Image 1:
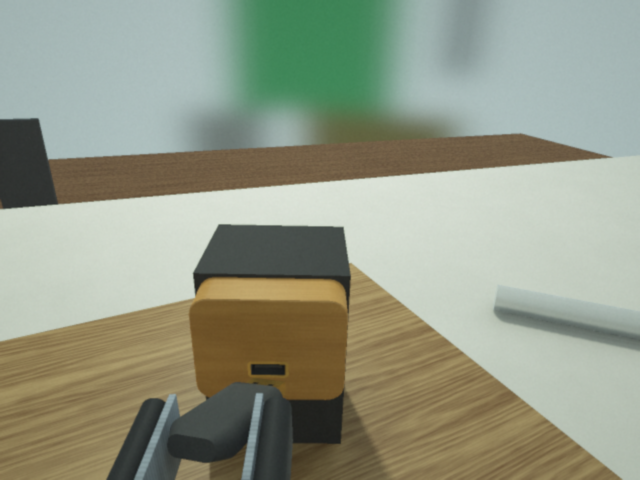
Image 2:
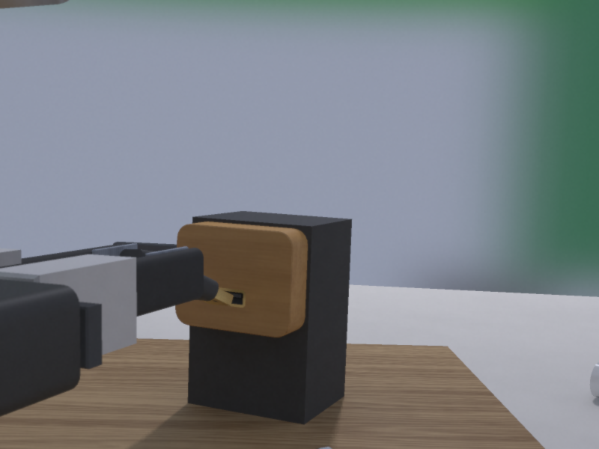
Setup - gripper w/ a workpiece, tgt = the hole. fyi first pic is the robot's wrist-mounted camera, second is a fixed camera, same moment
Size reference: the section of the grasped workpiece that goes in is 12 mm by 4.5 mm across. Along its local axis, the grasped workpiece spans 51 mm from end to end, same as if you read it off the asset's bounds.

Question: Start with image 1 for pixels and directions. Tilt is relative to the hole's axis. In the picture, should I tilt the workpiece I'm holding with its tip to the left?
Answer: Yes

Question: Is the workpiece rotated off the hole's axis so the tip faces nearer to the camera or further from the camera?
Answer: further

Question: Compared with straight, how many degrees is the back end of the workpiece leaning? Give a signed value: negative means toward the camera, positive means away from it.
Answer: -24°

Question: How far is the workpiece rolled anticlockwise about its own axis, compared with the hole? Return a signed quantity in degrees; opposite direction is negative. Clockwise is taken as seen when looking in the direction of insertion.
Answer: 2

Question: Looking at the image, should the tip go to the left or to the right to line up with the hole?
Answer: left
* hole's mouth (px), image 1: [268, 369]
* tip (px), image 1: [268, 385]
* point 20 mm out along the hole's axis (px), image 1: [262, 411]
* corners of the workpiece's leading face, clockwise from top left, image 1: [252, 377], [286, 381], [285, 394], [252, 390]
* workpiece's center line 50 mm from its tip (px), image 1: [192, 447]
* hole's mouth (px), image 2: [229, 297]
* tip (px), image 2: [221, 299]
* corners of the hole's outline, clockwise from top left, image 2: [216, 289], [243, 293], [242, 305], [216, 301]
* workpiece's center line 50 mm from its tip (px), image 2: [131, 256]
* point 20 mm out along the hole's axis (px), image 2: [204, 305]
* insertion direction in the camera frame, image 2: [0.41, -0.07, 0.91]
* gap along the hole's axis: 0.88 cm
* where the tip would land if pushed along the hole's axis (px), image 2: [232, 296]
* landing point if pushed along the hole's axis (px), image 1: [271, 368]
